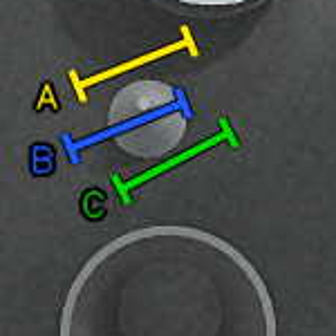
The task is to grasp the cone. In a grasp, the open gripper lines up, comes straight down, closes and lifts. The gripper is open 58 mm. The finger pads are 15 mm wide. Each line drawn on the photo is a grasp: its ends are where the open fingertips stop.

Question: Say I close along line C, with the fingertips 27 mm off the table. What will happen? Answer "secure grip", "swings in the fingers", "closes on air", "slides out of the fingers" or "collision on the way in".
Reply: closes on air
